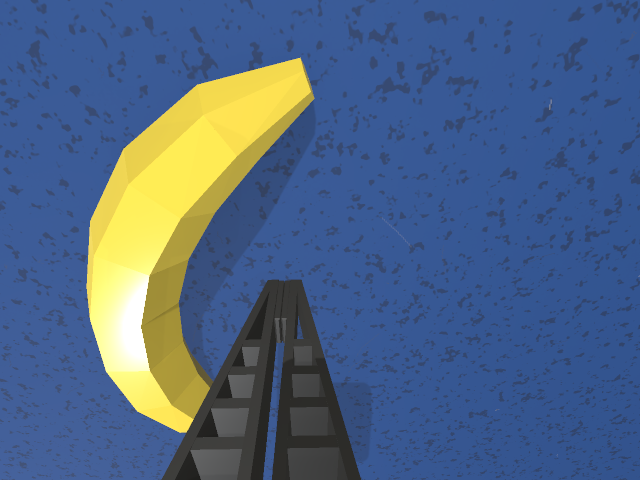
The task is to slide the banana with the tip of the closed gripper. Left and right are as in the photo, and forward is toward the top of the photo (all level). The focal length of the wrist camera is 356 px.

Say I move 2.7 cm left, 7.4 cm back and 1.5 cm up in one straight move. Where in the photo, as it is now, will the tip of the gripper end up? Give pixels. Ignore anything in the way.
[226, 454]

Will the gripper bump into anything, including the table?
No.
